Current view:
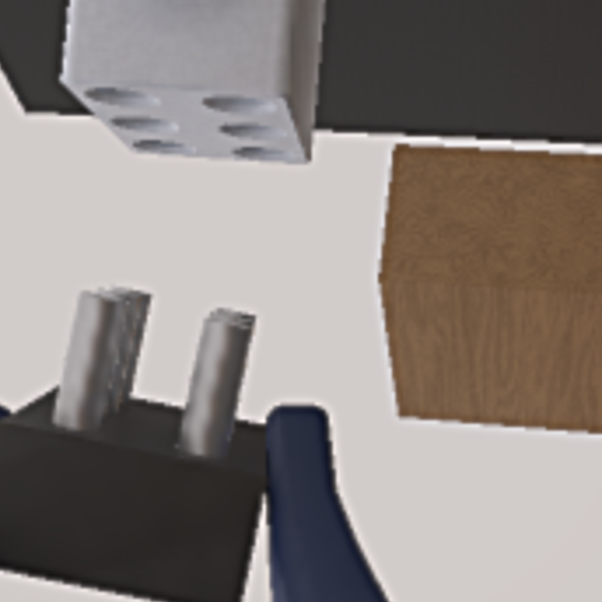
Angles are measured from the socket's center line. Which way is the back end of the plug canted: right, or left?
It's canted left.

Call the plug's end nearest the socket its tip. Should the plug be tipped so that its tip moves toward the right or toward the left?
Its tip should move toward the left.

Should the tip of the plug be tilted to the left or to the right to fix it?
The tip should be tilted to the left.

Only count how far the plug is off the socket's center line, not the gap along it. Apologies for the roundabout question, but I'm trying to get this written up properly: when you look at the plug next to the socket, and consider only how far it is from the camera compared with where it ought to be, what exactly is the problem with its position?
It's too close to the camera

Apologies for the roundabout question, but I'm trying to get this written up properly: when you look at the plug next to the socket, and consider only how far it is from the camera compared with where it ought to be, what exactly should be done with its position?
Move it farther from the camera

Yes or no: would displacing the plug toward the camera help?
No

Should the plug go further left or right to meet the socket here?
right

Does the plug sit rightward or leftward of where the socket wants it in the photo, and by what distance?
Leftward, 1 mm

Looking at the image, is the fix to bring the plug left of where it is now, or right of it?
The fix is to bring it right.

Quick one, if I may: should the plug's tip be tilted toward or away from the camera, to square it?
Away

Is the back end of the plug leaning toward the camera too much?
No
